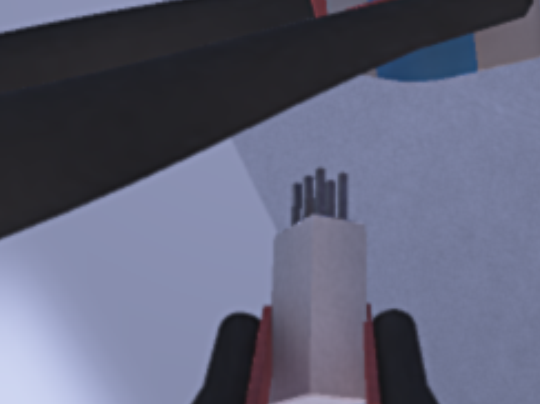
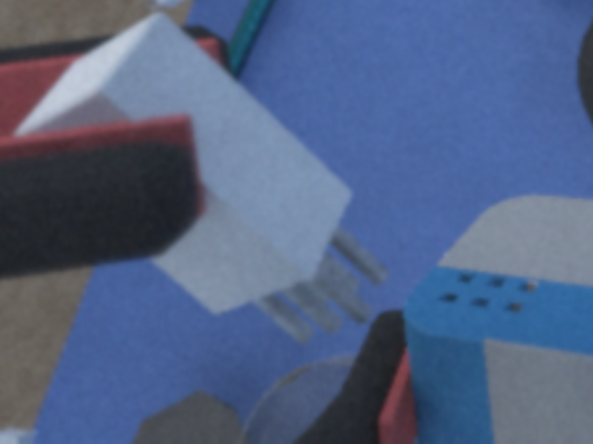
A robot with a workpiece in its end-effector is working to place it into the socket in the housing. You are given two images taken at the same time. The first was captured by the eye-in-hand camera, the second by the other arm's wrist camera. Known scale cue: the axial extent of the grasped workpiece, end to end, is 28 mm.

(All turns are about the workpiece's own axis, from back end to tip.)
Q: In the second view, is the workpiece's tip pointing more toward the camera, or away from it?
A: Away
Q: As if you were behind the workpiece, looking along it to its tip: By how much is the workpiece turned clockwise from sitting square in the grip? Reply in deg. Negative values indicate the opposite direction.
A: +29.9
